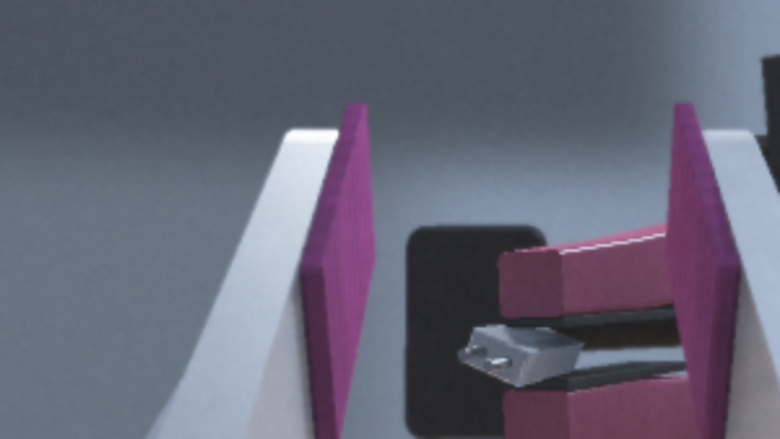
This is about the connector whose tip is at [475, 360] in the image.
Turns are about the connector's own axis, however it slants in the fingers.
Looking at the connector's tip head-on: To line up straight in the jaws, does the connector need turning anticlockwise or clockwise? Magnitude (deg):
23° anticlockwise
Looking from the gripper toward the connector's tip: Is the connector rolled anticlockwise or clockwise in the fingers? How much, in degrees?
23° anticlockwise
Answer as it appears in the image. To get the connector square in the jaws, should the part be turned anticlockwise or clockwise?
Anticlockwise
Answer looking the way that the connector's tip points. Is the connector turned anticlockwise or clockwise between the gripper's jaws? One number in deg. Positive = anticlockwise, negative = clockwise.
+23
